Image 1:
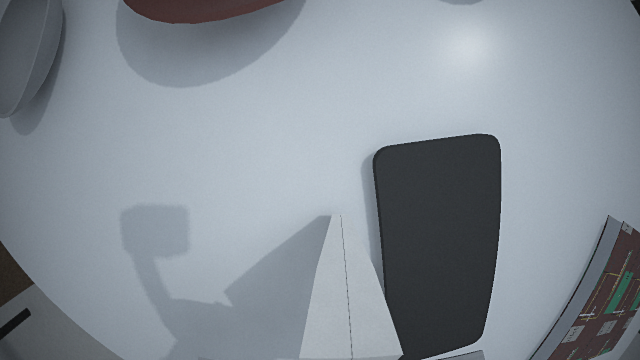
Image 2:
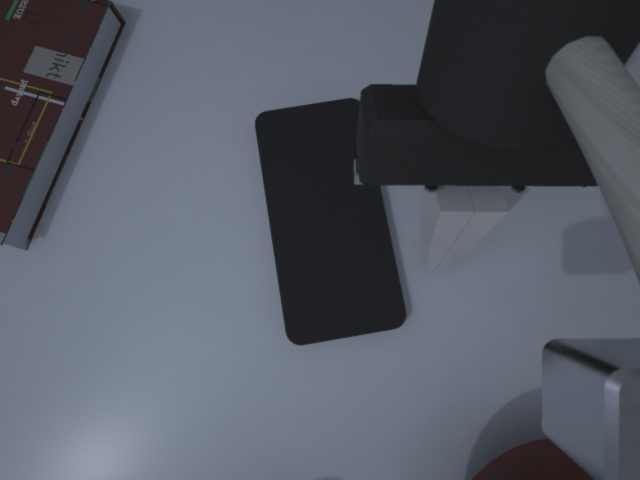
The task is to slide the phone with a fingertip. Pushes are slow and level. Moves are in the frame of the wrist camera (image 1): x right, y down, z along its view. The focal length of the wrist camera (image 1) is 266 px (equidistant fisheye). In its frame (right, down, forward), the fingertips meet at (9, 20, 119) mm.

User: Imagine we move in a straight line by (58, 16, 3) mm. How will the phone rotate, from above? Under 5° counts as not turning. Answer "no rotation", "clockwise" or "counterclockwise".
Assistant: clockwise
